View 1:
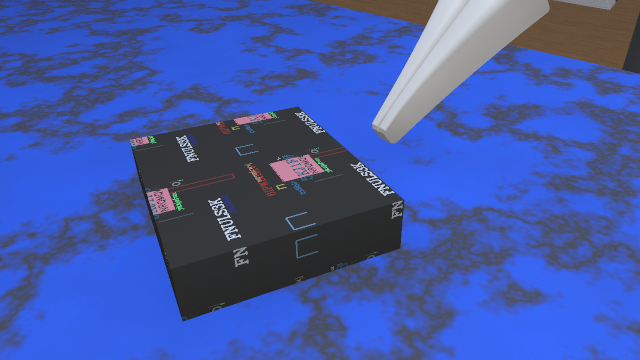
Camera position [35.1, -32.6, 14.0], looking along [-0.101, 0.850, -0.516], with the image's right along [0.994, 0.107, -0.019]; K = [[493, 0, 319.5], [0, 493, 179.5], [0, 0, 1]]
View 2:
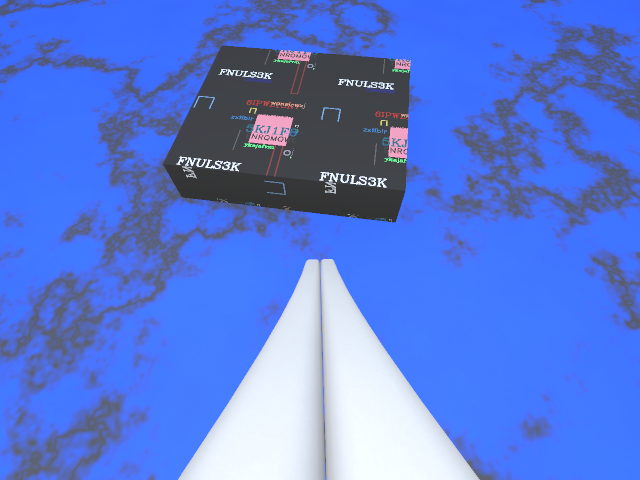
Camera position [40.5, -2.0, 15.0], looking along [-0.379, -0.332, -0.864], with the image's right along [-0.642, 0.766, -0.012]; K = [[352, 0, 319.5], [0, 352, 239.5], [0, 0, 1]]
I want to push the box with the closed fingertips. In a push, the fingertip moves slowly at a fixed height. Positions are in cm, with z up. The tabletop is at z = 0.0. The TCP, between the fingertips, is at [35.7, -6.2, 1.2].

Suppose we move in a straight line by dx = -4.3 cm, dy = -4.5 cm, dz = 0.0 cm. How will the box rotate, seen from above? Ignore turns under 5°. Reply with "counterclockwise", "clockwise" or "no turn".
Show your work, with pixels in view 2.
The push goes from [320, 274] to [306, 165].
In view 2, it goes mostly up.
The center of mass is at [300, 125].
The push's line passes through the center of mass.
Pushing up, through the center of mass, slides it with almost no turn.
Answer: no turn

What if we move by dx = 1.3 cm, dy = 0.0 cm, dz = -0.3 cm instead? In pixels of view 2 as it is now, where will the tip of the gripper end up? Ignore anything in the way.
[301, 298]

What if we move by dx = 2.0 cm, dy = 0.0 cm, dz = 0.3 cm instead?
[288, 306]
